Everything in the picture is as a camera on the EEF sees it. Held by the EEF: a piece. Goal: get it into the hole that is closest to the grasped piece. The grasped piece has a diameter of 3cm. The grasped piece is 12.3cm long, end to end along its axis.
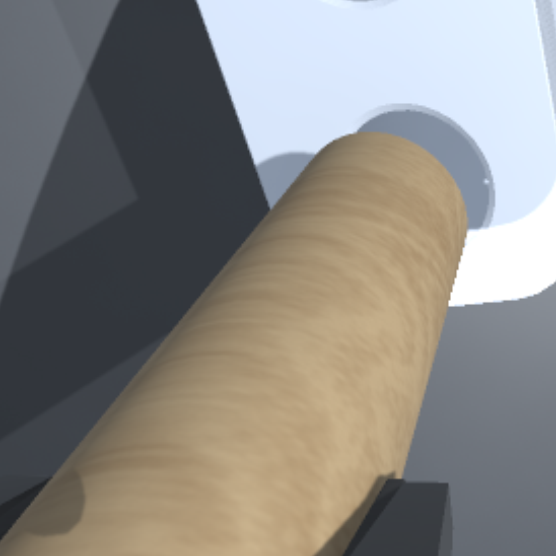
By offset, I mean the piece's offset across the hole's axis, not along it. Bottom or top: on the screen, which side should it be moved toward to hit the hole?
bottom
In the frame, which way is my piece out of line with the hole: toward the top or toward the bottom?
top
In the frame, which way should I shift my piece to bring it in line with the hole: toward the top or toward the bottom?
bottom
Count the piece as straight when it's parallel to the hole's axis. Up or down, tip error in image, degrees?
Up 4°
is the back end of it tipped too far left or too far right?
right
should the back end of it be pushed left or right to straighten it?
left
